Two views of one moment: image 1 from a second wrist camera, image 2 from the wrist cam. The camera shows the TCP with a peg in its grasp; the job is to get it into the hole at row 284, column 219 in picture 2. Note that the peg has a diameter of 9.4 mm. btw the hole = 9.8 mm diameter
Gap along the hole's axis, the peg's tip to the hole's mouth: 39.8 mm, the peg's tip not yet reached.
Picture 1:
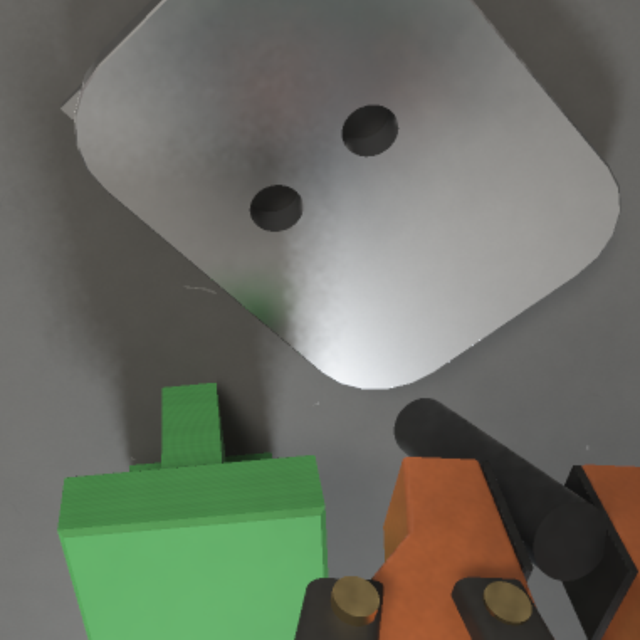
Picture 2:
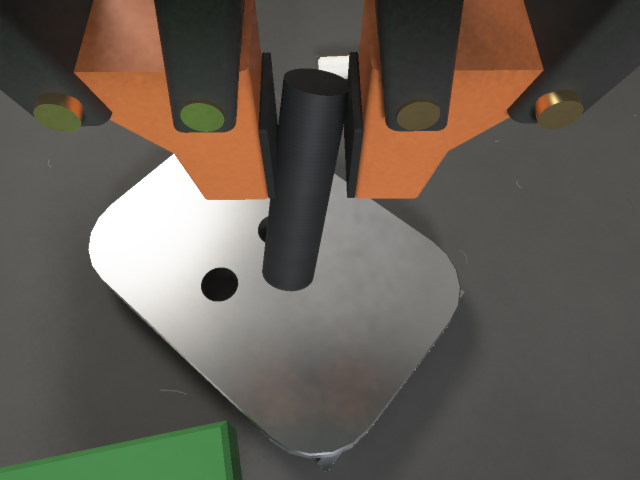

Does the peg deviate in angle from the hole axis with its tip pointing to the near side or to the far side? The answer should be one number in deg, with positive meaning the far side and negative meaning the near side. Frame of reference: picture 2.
-20
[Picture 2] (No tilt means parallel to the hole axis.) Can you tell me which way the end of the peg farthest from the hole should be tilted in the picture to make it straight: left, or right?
Left
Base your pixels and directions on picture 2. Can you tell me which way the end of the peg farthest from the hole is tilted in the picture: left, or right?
Right
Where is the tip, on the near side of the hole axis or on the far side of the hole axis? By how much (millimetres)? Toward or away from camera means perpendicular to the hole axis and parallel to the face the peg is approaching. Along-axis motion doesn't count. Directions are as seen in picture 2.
near side, 20 mm
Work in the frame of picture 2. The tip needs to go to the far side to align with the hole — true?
yes
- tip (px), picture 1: (422, 427)
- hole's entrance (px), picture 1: (276, 208)
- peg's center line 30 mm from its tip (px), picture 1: (539, 517)
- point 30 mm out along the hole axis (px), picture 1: (297, 304)
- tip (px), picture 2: (288, 272)
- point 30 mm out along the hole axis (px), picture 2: (196, 228)
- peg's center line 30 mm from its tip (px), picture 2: (311, 121)
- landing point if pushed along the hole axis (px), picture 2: (295, 338)
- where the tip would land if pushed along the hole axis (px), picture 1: (370, 281)
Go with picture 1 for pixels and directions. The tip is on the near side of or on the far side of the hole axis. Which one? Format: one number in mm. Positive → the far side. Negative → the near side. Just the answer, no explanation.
+22
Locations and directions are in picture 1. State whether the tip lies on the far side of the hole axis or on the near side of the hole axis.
far side
